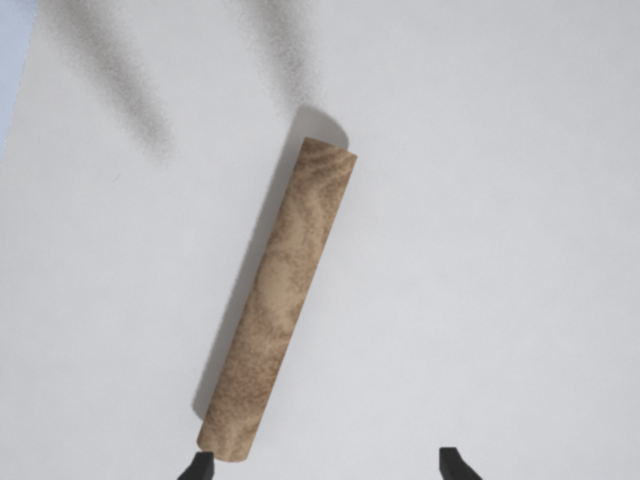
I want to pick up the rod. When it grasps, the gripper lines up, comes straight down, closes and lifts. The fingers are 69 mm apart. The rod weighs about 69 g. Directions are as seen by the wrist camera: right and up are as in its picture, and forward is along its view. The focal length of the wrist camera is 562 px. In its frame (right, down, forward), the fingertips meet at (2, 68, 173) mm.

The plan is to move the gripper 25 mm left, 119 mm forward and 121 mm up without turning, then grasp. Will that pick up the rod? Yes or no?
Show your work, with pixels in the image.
Open fingertips: (210, 139) and (342, 136)
Their height above the table: 14 mm
Way in: clear.
The fingers overlap it by 12 mm from their tips.
They only catch its edge, so the first finger pushes it aside.
Answer: No
